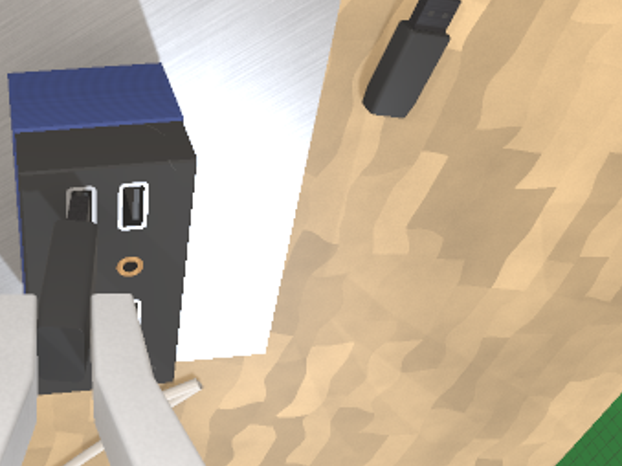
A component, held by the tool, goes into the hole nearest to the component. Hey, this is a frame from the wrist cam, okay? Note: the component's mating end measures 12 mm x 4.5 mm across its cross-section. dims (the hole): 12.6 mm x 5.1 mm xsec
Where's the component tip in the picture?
(80,215)
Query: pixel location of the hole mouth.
(81,210)
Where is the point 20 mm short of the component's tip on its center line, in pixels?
(72,270)
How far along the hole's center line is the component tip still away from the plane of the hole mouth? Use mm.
1.0 mm
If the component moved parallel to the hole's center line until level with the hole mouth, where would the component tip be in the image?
(79,212)
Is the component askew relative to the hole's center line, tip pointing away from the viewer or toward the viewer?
away
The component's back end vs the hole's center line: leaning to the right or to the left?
left
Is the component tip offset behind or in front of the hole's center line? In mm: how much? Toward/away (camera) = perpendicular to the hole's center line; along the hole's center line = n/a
behind, 0.5 mm
